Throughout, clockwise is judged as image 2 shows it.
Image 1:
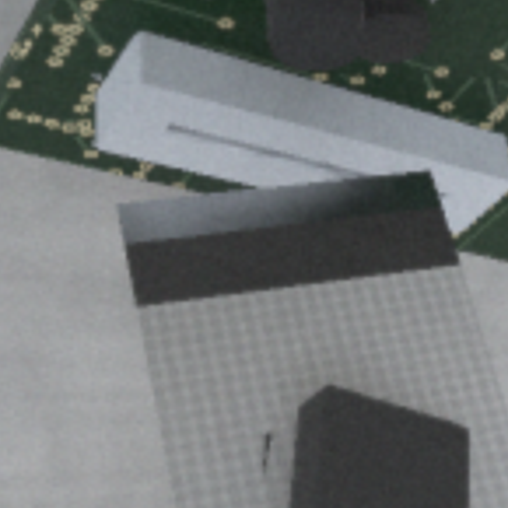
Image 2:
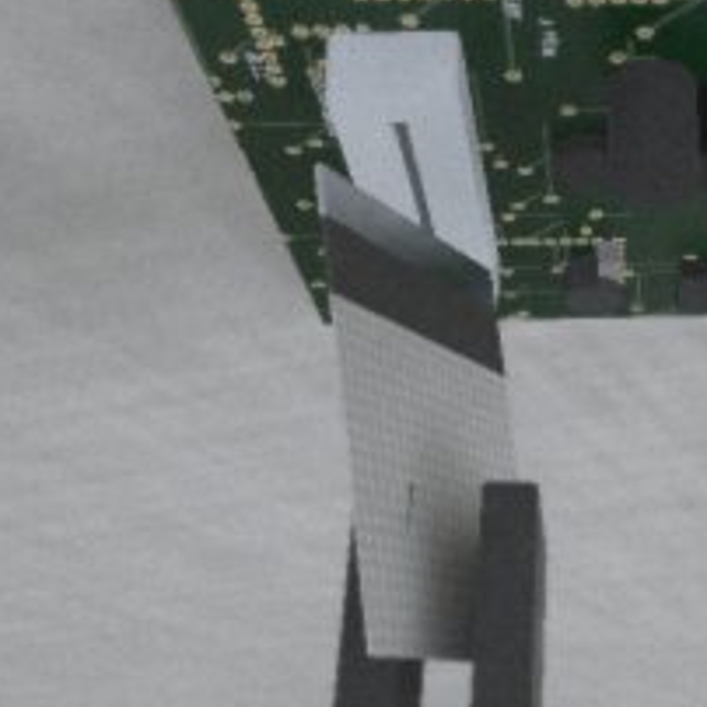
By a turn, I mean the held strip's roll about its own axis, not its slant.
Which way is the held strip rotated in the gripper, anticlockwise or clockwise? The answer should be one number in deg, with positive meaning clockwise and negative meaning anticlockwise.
-22

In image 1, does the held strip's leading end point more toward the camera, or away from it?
Away

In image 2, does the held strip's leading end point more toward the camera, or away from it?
Away
